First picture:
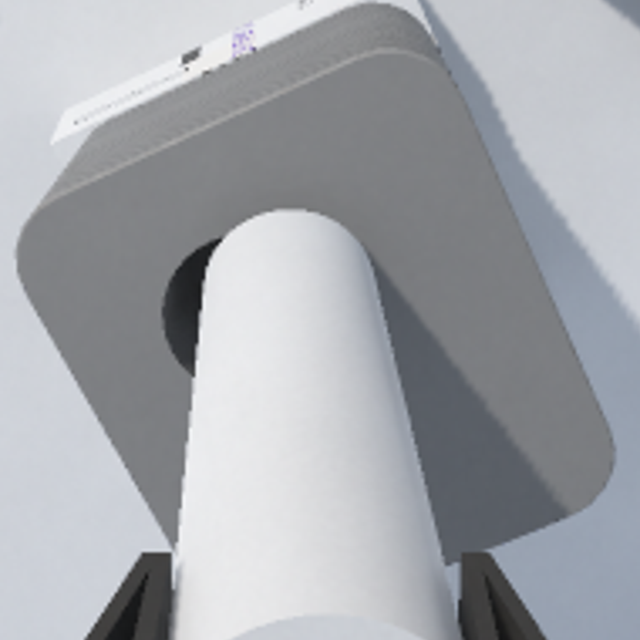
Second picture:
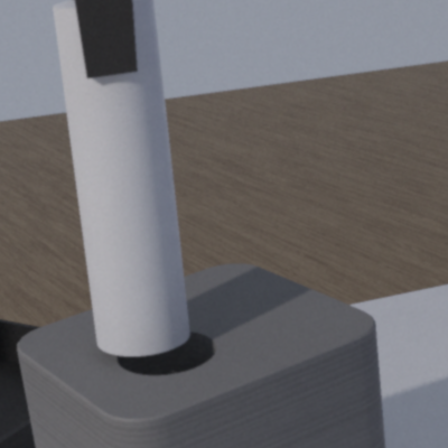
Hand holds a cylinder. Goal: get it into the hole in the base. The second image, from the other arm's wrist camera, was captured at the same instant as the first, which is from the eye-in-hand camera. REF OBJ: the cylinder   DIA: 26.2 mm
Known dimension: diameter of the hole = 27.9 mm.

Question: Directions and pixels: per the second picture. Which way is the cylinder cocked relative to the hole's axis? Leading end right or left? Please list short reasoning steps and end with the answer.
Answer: Leading end at [143, 337]
50 mm back along its center line: [122, 166]
If it were straight, that would be at [118, 169]
The difference has a component of 5.1 px right
At about 3.73 px/mm, that's 5.1 / 3.73 = 1.4 mm
Its rear end leans asin(1.4 / 50) = 2° that way, so its leading end points left
So: Left
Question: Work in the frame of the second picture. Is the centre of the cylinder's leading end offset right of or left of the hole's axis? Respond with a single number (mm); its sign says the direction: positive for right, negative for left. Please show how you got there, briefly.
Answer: Leading end at [143, 337], hole at [166, 352]
Gap along the axis ≈ 2.8 mm
Pushed straight in, it lands at [144, 346]
Its miss has a component of 20.7 px left
Scale that way ≈ 3.58 px/mm
Offset = 20.7 / 3.58 = 5.8 mm
So: -5.8
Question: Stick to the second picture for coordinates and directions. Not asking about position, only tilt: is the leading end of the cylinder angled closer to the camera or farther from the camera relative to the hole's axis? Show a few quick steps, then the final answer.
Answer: If it were straight, the cylinder would be seen about 66° from end-on
It's seen about 68° from end-on
Its rear end leans 68 - 66 = 2° farther from the camera, so its leading end points closer to the camera
So: Closer
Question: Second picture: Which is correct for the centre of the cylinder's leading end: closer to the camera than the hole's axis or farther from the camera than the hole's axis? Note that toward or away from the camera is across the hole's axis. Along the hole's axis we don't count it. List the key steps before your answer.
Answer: The second picture: leading end at [143, 337], hole at [166, 352]
The first picture: leading end at [289, 290], hole at [251, 317]
Let g be the gap along the axis, d the offset away from the second picture's camera, and s the offset to the right in the second picture
s ≈ -5.8 mm
In the second picture it looks 5.0 mm out along the axis: 0.9 g + 0.43 d = 5.0
In the first picture it looks 5.3 mm across the axis (right is positive): 1.0 d + 0.09 s = 5.3
Solving: g = 2.8 mm, d = 5.8 mm
So: Farther
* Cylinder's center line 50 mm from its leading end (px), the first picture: [301, 460]
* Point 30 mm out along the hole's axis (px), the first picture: [239, 403]
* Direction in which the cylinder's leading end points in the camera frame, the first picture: [-0.05, -0.32, 0.95]
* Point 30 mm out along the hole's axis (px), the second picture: [152, 252]
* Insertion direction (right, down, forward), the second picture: [0.16, 0.93, 0.34]
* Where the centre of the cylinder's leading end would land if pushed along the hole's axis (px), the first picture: [290, 284]
